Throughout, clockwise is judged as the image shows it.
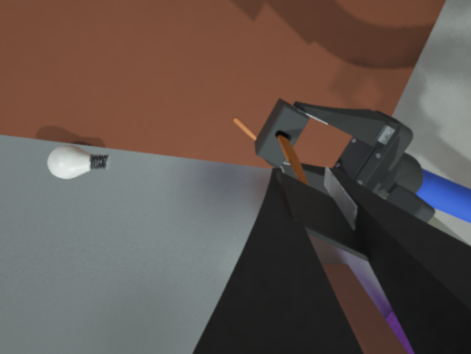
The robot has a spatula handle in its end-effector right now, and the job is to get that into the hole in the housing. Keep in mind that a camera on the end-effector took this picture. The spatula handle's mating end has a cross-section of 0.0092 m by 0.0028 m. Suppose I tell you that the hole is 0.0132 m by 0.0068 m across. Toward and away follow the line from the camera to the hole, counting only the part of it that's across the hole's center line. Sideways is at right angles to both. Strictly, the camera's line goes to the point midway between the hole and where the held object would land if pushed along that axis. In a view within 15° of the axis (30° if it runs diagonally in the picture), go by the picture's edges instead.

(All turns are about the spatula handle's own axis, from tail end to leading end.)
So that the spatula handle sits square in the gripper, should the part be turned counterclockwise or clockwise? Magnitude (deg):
counterclockwise, 28°
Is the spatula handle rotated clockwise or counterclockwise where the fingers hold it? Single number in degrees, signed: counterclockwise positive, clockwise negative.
-28
